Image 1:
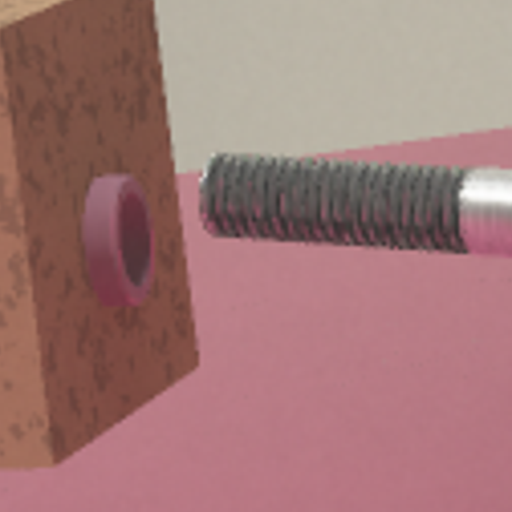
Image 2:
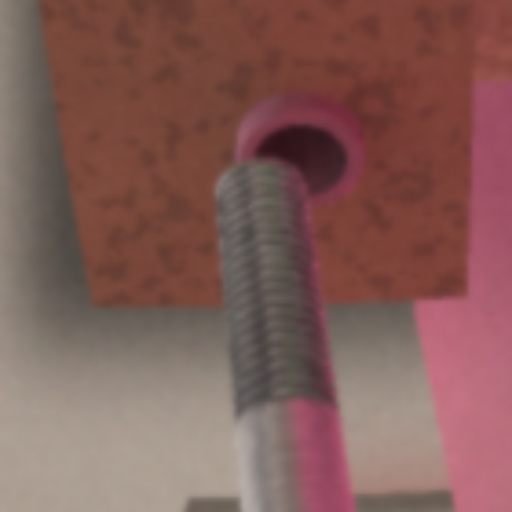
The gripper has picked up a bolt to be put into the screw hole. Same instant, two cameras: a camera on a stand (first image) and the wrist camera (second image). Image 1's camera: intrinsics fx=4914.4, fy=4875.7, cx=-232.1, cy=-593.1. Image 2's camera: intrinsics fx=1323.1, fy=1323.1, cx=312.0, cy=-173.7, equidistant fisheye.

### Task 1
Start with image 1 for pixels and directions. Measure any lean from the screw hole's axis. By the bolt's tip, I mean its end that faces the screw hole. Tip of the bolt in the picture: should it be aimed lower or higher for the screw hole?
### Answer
lower
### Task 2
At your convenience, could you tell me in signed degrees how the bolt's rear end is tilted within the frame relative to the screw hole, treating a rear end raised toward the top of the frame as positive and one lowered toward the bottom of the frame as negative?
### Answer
-7°
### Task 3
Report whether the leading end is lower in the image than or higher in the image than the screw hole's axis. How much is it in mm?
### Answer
higher, 4.5 mm
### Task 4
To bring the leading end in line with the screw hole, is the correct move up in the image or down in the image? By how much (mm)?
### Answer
down, 4.5 mm
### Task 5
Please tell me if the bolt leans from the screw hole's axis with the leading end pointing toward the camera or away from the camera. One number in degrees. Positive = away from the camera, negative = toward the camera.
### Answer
6
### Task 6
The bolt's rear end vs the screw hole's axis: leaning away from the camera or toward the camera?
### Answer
toward
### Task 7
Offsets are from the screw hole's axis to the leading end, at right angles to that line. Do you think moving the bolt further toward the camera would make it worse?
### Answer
No
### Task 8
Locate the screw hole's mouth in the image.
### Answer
[135, 239]
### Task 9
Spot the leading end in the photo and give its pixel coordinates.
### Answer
[214, 194]
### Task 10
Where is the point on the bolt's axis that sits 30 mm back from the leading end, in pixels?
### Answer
[464, 210]
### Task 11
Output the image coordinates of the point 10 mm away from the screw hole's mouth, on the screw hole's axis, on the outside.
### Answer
[219, 234]
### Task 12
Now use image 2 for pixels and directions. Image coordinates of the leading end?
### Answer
[260, 188]
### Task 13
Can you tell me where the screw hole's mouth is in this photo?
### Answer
[300, 162]
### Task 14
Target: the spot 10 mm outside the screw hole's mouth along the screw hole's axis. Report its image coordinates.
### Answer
[299, 218]
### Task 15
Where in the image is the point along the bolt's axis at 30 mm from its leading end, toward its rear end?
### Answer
[287, 416]
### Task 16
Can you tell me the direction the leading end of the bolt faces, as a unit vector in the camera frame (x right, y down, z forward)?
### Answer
[-0.11, -0.51, 0.86]
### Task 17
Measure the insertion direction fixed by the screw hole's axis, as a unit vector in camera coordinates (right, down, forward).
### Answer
[0.00, -0.40, 0.92]
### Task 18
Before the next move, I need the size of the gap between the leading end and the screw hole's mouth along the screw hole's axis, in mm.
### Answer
8.9 mm
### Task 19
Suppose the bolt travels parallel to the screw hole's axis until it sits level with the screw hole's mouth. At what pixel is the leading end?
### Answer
[263, 138]
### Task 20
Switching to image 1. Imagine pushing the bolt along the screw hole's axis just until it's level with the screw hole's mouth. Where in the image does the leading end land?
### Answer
[140, 199]
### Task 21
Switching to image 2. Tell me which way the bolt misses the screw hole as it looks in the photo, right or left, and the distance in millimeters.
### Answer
Left, 4.3 millimeters
